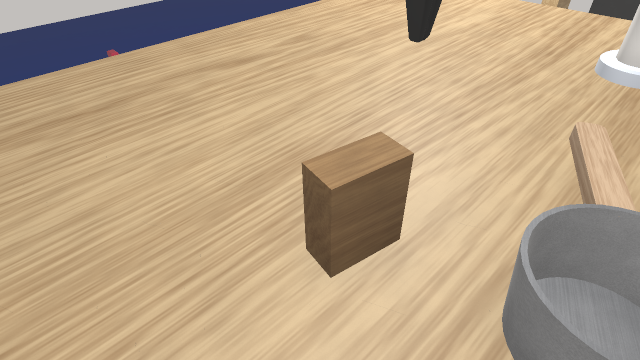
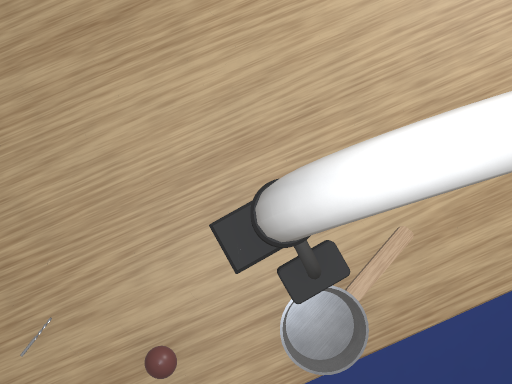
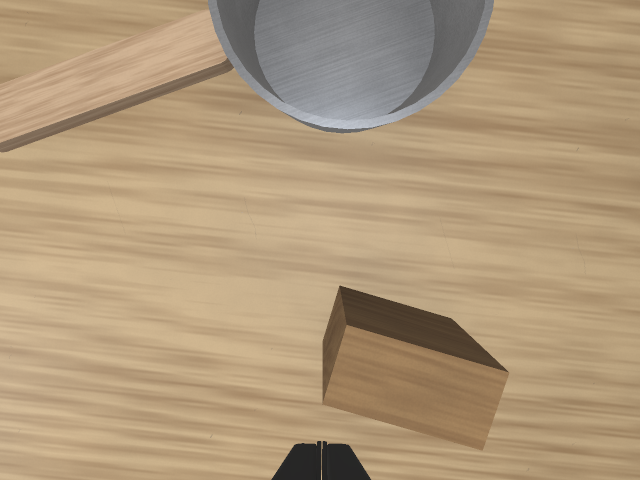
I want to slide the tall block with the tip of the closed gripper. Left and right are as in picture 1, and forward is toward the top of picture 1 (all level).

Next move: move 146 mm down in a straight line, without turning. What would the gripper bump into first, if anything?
The tall block
